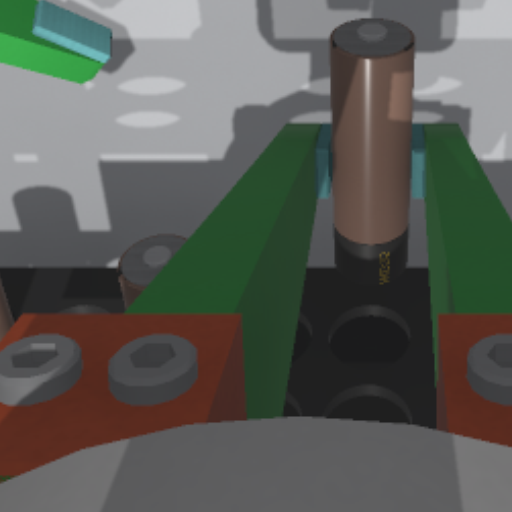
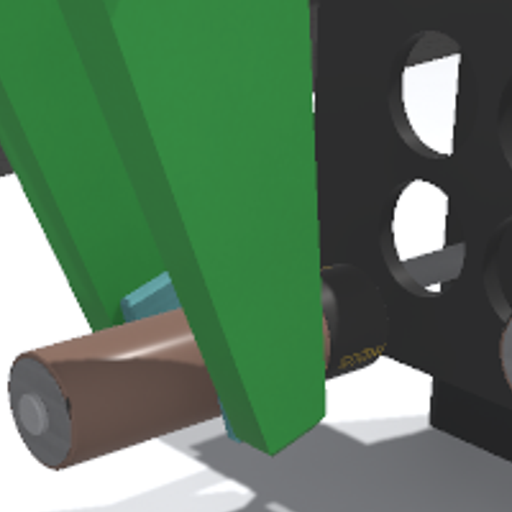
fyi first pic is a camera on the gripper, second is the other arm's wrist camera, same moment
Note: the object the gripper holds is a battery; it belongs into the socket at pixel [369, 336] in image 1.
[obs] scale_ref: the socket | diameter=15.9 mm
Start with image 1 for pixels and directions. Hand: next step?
Move the battery 0.6 mm to the left and 8.1 mm nearer to the camera. Then push it straight in.
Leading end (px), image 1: x=371, y=260
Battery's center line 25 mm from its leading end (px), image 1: x=371, y=157
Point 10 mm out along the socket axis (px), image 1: x=368, y=299
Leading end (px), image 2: x=352, y=315
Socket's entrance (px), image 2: x=420, y=239
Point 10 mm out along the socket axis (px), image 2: x=368, y=254
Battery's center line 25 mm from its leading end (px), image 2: x=206, y=360
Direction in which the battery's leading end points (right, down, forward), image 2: [0.78, -0.32, 0.54]
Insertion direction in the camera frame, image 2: [0.77, -0.32, 0.55]
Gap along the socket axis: 12.1 mm
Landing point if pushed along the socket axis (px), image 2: x=414, y=295
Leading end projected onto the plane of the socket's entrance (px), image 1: x=371, y=304
